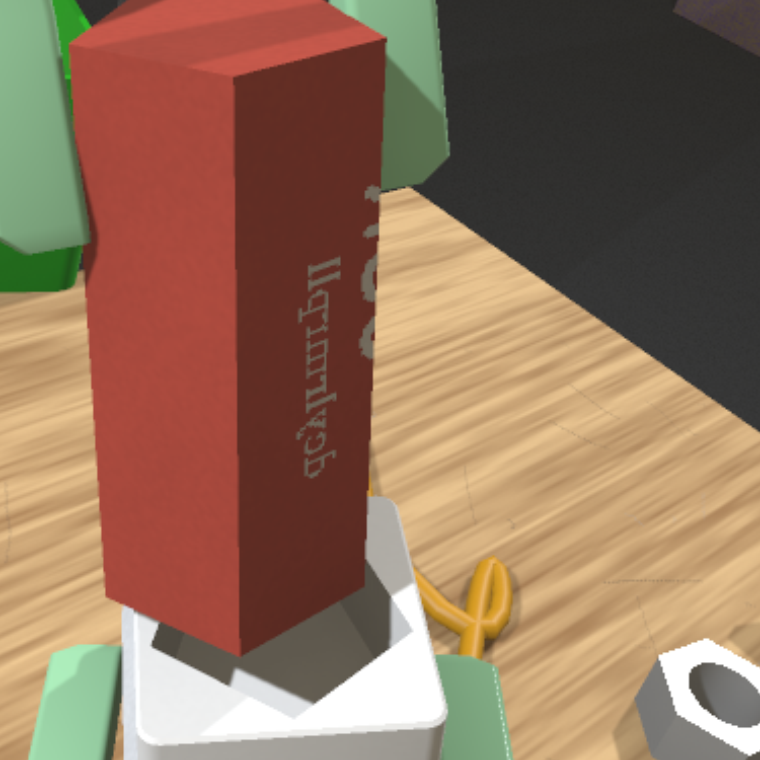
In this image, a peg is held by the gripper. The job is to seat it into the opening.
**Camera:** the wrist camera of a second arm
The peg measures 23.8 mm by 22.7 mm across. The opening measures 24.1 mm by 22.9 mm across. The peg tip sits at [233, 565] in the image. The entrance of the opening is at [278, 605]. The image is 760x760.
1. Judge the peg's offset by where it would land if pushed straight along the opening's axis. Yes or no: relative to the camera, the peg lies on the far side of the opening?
Yes
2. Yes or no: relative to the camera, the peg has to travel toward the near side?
Yes
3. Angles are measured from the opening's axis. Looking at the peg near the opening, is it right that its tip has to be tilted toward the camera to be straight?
No
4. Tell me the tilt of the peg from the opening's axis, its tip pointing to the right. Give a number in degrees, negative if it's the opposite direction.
1
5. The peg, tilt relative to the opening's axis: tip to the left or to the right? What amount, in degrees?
Right, 1 deg
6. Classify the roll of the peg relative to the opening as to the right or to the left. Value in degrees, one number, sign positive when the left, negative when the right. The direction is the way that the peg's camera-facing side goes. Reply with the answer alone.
2
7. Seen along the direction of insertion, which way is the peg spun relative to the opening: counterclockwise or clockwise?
It's spun clockwise.
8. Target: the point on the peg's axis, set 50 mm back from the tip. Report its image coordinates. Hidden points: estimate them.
[227, 52]
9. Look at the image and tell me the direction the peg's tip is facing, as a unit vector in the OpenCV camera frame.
[0.00, 0.90, 0.44]
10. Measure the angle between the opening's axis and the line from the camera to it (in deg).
41 deg
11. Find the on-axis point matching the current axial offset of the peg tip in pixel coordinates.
[279, 592]
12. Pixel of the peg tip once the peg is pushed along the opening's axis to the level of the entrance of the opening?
[233, 578]
